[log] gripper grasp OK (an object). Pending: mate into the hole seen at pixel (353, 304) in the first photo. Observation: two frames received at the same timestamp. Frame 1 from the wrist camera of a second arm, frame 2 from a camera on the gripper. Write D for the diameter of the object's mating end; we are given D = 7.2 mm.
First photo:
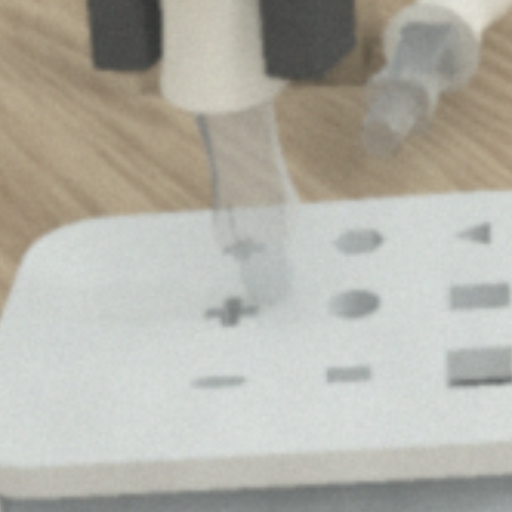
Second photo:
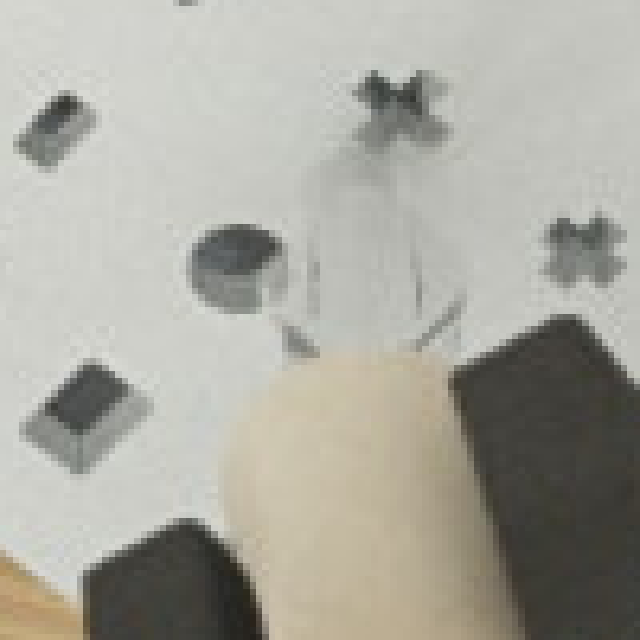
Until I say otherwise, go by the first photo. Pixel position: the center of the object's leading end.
x=270, y=290
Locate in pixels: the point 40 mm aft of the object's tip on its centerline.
x=222, y=47
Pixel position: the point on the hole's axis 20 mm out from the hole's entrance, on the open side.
x=337, y=177
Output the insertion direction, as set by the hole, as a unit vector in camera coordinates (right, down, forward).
[0.13, 0.92, 0.36]
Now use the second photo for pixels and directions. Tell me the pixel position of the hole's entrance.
x=239, y=269
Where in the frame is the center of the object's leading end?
x=356, y=193
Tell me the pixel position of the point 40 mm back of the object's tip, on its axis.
x=388, y=541
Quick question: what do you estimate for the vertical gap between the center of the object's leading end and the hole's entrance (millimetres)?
3 mm
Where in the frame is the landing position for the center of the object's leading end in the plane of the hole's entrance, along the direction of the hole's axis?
x=352, y=171
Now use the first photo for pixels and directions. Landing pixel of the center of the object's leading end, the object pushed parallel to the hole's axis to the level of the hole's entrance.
x=273, y=306
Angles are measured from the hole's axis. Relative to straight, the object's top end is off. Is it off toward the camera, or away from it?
toward
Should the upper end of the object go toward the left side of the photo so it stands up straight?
No
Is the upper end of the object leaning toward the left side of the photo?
Yes
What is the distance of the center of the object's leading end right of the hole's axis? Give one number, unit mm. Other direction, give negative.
-11
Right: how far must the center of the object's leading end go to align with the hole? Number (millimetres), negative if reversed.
11
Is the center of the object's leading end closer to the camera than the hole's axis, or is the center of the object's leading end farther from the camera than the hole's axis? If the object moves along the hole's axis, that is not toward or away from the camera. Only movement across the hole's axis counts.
farther
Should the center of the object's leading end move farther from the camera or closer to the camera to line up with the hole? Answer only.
closer
